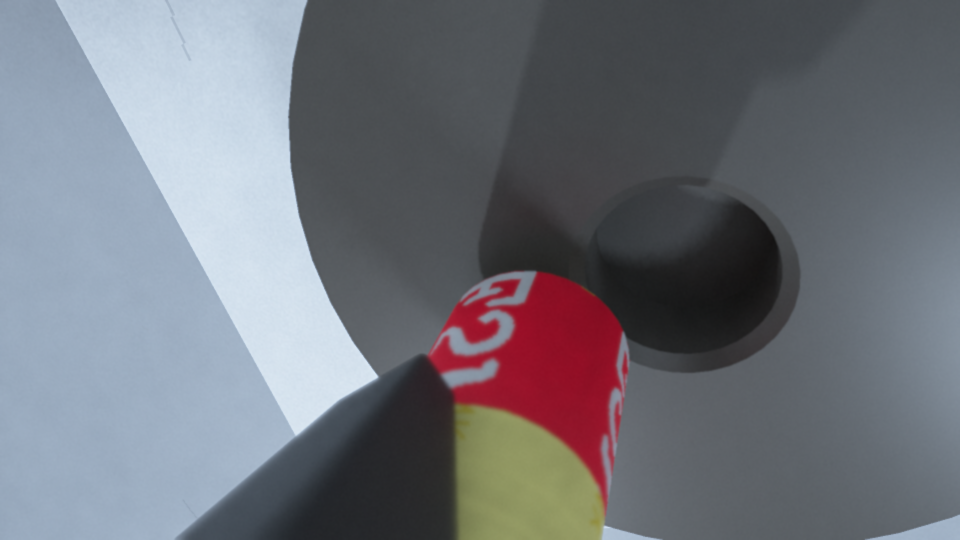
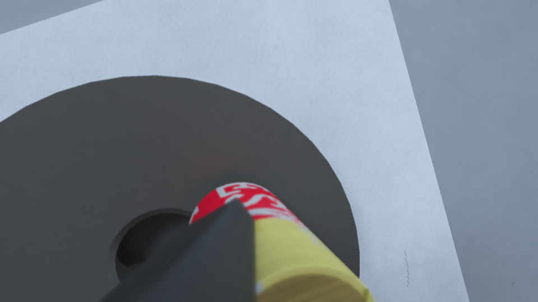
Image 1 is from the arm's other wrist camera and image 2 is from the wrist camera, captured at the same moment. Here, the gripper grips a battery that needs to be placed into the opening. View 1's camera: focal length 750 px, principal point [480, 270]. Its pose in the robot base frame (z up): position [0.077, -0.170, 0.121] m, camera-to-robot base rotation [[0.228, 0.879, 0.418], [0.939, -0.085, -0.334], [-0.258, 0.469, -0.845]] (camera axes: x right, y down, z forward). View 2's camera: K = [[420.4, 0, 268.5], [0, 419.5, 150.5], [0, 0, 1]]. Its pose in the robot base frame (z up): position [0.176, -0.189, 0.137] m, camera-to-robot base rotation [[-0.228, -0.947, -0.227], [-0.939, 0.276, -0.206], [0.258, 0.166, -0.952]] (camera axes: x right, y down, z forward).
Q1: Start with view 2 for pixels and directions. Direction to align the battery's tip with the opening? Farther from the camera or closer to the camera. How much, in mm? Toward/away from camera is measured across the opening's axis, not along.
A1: Farther, 5.7 mm
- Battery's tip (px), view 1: [535, 351]
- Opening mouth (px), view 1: [679, 281]
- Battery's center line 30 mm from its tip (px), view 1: [481, 508]
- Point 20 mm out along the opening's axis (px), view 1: [673, 365]
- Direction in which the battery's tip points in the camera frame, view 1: [0.26, -0.47, 0.84]
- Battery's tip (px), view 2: [238, 230]
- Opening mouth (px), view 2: [167, 262]
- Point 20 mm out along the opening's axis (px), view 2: [169, 300]
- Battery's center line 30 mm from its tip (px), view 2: [268, 284]
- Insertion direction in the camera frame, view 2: [-0.26, -0.17, 0.95]
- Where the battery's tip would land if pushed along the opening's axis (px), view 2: [233, 221]
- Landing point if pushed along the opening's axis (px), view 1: [545, 323]
